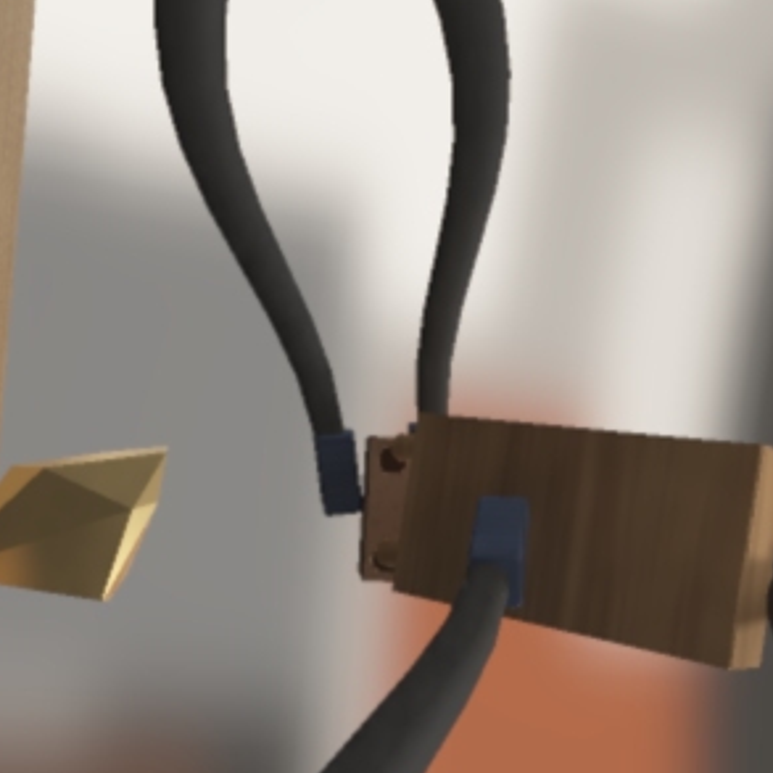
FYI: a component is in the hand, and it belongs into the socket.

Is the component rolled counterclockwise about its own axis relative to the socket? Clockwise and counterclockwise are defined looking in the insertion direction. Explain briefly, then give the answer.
Across its tip, its midline runs from (381,564) to (400,433)
Matched to the socket, that would run from (385,564) to (396,432)
So it's rolled about 5° clockwise
=> no

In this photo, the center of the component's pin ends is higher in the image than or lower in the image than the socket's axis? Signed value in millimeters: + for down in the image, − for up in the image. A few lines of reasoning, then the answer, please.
Tip at (390,498), socket at (389,510)
Gap along the axis ≈ 13.5 mm
Pushed straight in, it lands at (386,496)
Its miss has a component of 13.3 px up in the image
Scale that way ≈ 4.99 px/mm
Offset = 13.3 / 4.99 = 2.7 mm
=> -2.7

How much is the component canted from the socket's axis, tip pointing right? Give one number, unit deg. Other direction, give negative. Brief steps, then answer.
Tip at (390,498)
50 mm back along its center line: (608,534)
If it were straight, that would be at (413,510)
The difference has a component of 207.8 px right
At about 6.48 px/mm, that's 207.8 / 6.48 = 32.1 mm
Its back end leans asin(32.1 / 50) = 40° that way, so its tip points left
=> -40

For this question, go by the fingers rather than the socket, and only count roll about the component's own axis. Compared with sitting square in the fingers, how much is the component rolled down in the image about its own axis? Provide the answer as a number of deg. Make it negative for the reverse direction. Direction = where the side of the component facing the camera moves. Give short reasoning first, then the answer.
Across its tip, its midline runs from (381,564) to (400,433)
Square in the fingers, that would run from (391,563) to (390,432)
So it's rolled about 12° up in the image
=> -12

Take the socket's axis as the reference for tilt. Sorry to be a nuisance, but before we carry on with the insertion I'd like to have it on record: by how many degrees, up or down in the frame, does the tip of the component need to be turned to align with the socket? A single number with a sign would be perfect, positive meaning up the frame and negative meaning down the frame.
-5°

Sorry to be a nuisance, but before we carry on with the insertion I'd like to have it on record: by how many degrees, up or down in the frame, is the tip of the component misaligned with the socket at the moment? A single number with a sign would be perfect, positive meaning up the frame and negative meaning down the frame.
+5°

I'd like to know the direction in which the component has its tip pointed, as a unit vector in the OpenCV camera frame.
[-0.81, -0.12, 0.57]

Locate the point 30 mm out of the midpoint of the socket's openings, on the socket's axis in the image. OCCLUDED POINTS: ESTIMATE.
(400,517)

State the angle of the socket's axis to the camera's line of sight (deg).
4 degrees

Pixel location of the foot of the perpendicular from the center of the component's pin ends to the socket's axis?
(393,513)

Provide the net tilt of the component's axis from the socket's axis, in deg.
40 degrees
